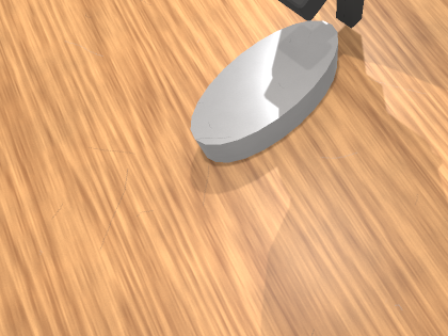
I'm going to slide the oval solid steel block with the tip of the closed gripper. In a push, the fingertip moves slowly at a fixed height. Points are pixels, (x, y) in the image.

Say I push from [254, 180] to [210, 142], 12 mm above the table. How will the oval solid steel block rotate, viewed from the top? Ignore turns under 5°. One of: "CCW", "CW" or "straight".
CW
